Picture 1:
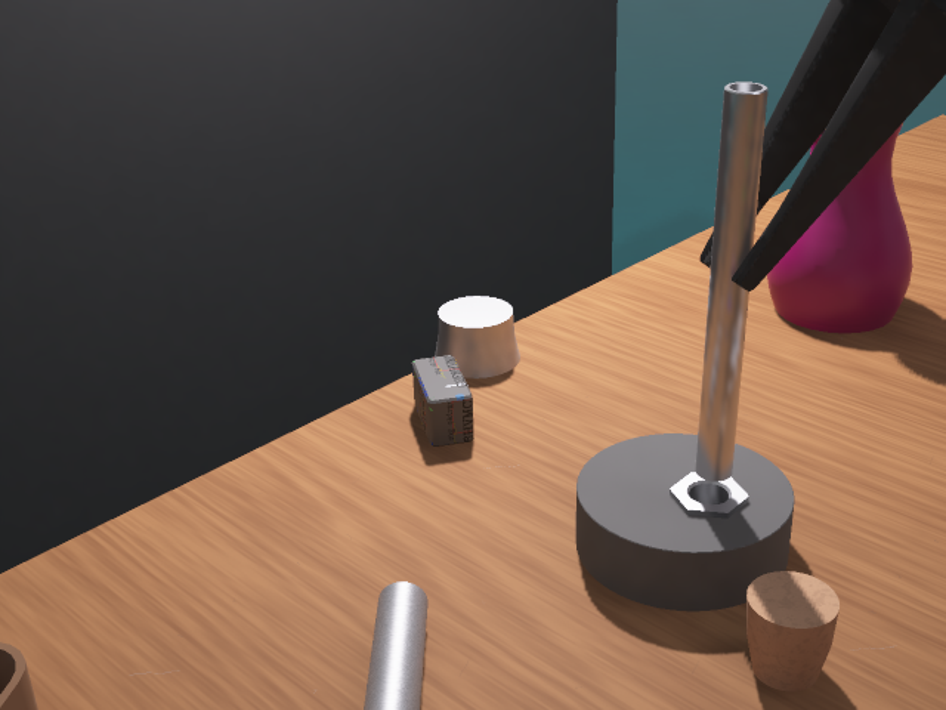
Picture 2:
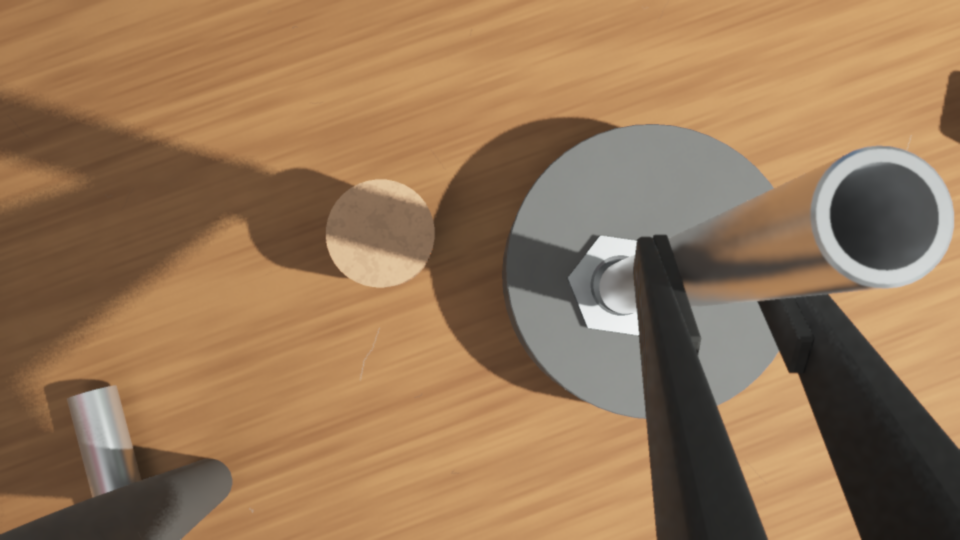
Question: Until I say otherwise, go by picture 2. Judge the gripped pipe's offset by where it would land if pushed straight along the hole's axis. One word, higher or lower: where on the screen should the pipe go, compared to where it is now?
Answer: higher
